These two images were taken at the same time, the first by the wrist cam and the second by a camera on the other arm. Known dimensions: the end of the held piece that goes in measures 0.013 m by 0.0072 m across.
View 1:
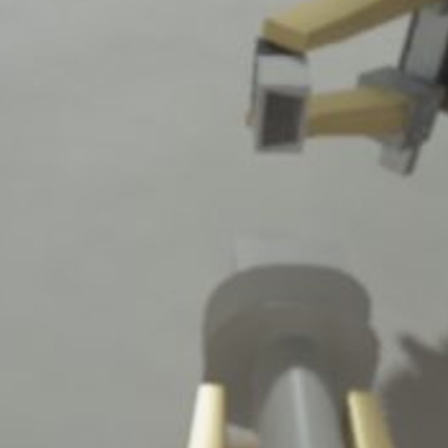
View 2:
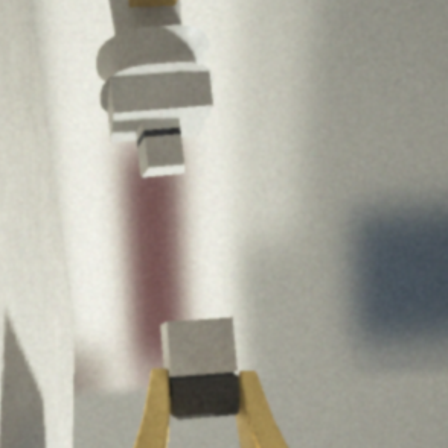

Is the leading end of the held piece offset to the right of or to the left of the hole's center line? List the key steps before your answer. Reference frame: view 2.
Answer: Tip at (164, 170), hole at (195, 321)
Gap along the axis ≈ 44.0 mm
Pushed straight in, it lands at (177, 323)
Its miss has a component of 17.8 px to the left
Scale that way ≈ 3.64 px/mm
Offset = 17.8 / 3.64 = 4.9 mm
Answer: left
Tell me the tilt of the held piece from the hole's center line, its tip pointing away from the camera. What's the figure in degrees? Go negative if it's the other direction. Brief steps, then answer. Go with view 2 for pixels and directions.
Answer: Tip at (164, 170)
30 mm back along its center line: (152, 69)
If it were straight, that would be at (156, 70)
The difference has a component of 1.5 px nearer to the camera
At about 1.93 px/mm, that's 1.5 / 1.93 = 0.8 mm
Its tail end leans asin(0.8 / 30) = 2° that way, so its tip points further from the camera
Answer: 2
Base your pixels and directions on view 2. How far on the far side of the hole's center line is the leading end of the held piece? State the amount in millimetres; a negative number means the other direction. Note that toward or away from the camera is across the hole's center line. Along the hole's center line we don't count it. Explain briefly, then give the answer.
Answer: View 2: tip at (164, 170), hole at (195, 321)
View 1: tip at (275, 250), hole at (282, 120)
Let g be the gap along the axis, d the offset away from view 2's camera, and s the offset to the right in view 2
s ≈ -4.9 mm
In view 2 it looks 43.6 mm out along the axis: 1.0 g - 0.08 d = 43.6
In view 1 it looks -4.1 mm across the axis (right is positive): -0.92 d + 0.39 s = -4.1
Solving: g = 43.8 mm, d = 2.4 mm
Answer: 2.4
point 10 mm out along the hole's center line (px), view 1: (284, 142)
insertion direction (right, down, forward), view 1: [0.06, -0.68, 0.73]
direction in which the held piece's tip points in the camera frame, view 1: [0.04, -0.70, 0.71]
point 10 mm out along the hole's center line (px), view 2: (192, 285)
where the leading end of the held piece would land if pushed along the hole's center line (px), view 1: (265, 136)
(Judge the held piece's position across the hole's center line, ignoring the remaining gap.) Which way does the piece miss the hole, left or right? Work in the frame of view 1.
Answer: left
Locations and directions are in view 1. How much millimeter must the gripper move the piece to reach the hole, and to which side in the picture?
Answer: 4.1 mm to the right
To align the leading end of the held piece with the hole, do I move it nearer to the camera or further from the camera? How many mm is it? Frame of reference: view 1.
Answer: 3.7 mm nearer
